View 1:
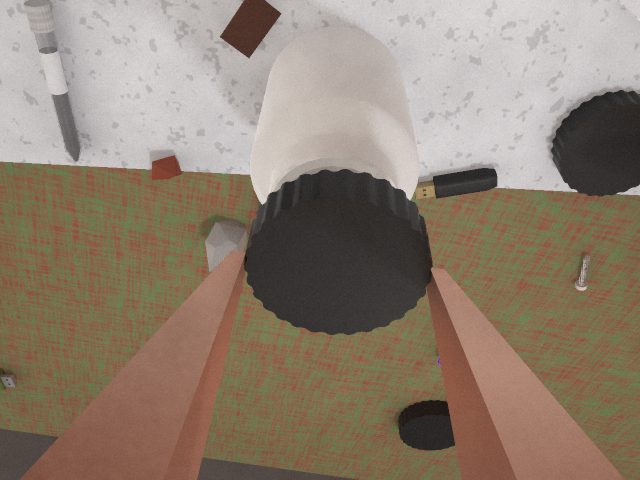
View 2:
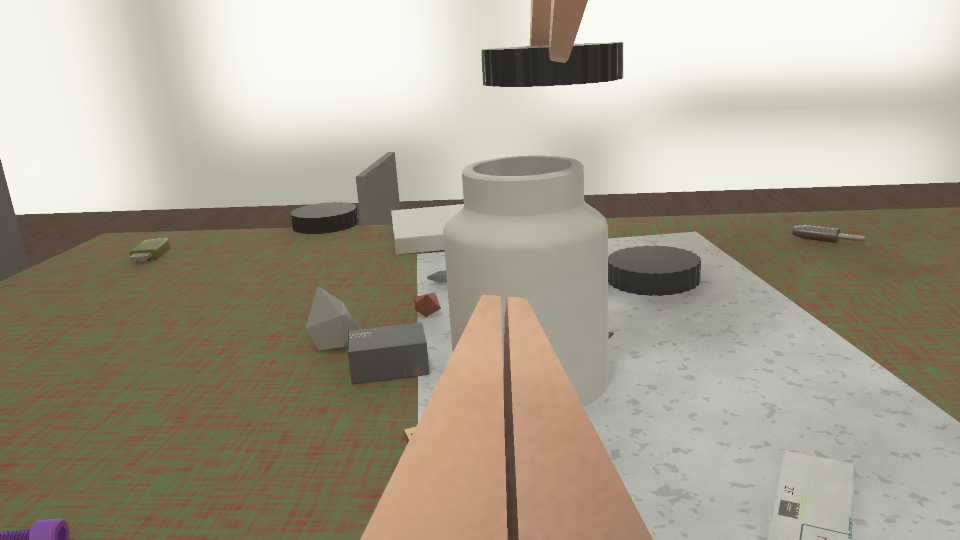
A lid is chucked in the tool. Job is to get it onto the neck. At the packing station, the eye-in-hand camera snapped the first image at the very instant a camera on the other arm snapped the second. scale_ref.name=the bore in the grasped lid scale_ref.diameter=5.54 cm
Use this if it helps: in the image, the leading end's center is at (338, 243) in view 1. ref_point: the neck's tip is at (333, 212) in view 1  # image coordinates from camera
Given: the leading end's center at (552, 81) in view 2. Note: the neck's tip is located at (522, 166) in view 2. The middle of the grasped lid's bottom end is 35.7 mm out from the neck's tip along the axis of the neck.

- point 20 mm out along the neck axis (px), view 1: (333, 245)
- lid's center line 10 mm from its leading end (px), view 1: (337, 263)
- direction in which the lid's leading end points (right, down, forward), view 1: [0.04, -0.64, 0.77]
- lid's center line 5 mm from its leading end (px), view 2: (552, 69)
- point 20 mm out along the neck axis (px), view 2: (520, 120)
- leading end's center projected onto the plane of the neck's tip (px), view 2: (554, 164)
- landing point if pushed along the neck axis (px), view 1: (338, 183)

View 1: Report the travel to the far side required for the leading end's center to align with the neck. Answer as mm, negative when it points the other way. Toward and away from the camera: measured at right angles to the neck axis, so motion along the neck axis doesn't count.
14

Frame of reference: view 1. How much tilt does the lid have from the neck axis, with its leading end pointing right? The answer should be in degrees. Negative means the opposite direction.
1
